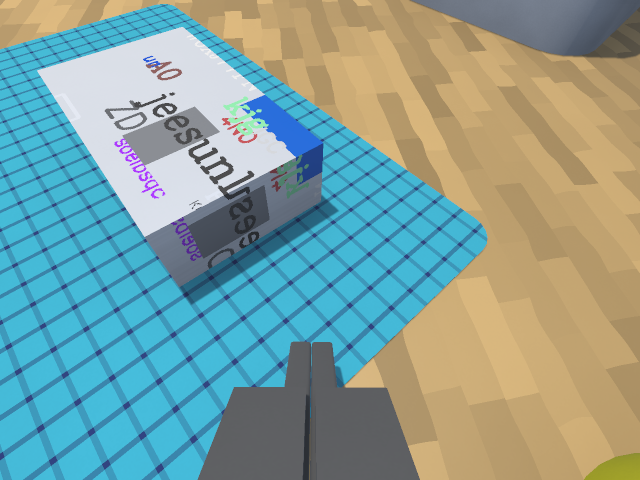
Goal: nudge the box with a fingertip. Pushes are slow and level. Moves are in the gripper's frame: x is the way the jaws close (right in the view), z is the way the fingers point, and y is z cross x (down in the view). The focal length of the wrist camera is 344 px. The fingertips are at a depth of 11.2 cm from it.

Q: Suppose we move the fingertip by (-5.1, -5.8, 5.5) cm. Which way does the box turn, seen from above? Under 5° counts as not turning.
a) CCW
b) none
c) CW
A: b
